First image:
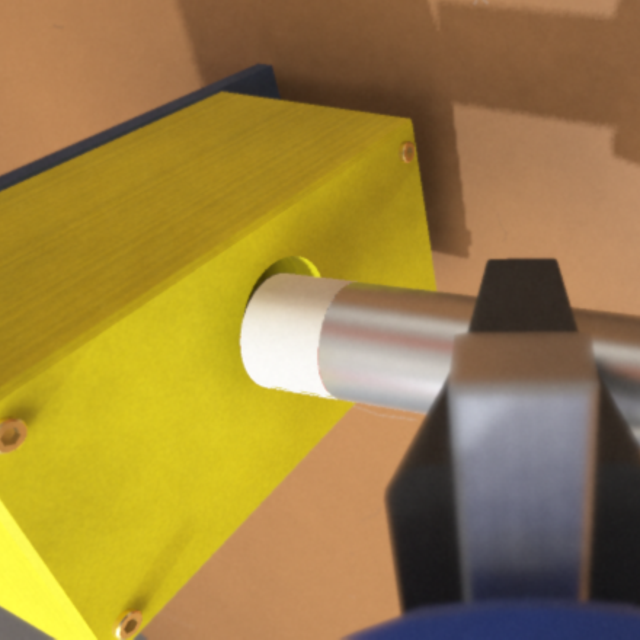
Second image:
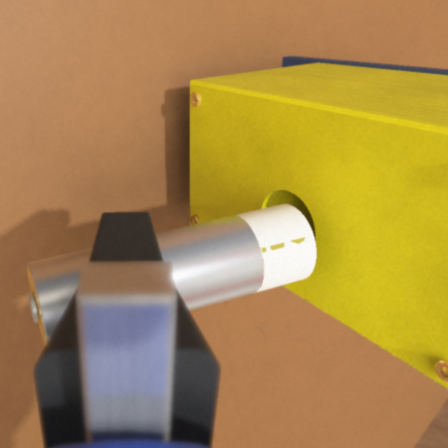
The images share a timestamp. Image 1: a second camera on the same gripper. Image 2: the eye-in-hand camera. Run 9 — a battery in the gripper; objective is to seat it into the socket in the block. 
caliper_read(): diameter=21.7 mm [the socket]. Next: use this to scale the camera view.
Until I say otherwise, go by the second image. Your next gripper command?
Tilt the battery's tail end 3 degrees down in the image and 8 degrees towards the camera, pivoting on its tip. Shift the battery 4.2 mm up in the image and 4.6 mm away from the camera. Then guide it straight in.
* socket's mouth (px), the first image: [286, 311]
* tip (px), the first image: [277, 330]
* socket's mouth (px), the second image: [286, 227]
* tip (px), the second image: [291, 241]
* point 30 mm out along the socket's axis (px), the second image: [198, 254]
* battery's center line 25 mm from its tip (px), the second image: [209, 262]
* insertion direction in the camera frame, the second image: [0.89, -0.24, 0.39]
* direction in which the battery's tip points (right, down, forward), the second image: [0.94, -0.21, 0.26]
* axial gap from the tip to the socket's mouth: 3.7 mm
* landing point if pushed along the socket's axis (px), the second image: [302, 238]
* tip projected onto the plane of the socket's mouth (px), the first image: [262, 325]
